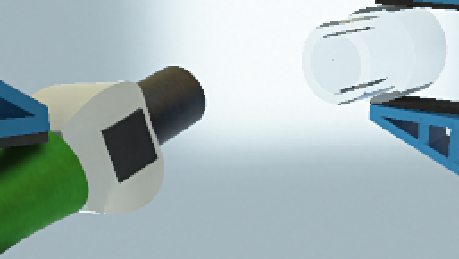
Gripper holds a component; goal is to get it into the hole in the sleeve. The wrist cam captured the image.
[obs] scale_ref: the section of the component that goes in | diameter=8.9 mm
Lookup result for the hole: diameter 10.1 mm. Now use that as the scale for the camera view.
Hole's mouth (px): (335, 63)
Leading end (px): (182, 94)
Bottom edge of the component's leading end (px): (193, 121)
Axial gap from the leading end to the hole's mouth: 32.6 mm
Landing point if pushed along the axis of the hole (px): (314, 65)
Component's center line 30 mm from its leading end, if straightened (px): (3, 133)
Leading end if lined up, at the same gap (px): (204, 92)

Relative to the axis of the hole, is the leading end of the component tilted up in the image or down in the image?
Up

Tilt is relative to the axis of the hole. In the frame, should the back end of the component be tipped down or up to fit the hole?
up

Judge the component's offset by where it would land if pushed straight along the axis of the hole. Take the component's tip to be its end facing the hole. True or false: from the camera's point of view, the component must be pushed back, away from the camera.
False
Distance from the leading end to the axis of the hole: 4.3 mm
